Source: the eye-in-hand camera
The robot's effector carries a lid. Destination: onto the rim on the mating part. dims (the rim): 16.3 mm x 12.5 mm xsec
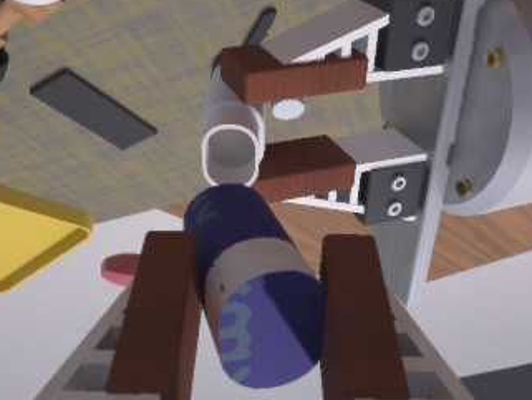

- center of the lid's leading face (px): (226, 232)
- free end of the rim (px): (230, 158)
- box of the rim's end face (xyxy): [201, 124, 258, 190]
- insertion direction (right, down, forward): [0.03, -0.56, 0.83]
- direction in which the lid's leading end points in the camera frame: [-0.25, -0.44, 0.86]

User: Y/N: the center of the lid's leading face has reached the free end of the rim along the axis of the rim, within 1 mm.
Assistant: no
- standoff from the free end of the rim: 0.0252 m
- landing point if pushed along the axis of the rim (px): (232, 168)

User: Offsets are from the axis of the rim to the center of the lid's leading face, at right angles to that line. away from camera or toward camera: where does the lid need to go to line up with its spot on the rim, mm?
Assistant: toward camera, 2.4 mm

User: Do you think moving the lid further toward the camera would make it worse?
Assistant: No

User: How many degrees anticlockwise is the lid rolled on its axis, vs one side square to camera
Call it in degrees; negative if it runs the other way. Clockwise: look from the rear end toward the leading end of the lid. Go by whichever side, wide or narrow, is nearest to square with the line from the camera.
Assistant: -22

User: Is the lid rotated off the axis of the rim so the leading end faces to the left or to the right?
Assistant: left

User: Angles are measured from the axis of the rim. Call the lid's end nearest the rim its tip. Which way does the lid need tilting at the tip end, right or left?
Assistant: Right

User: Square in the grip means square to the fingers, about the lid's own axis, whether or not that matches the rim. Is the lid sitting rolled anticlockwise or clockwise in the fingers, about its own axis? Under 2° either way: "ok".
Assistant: ok

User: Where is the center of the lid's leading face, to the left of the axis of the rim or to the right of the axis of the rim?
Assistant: right

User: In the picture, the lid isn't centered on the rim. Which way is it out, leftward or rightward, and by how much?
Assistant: Rightward, 0.7 mm

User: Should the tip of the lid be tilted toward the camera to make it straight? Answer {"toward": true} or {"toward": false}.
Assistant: {"toward": true}

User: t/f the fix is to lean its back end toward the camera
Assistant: false
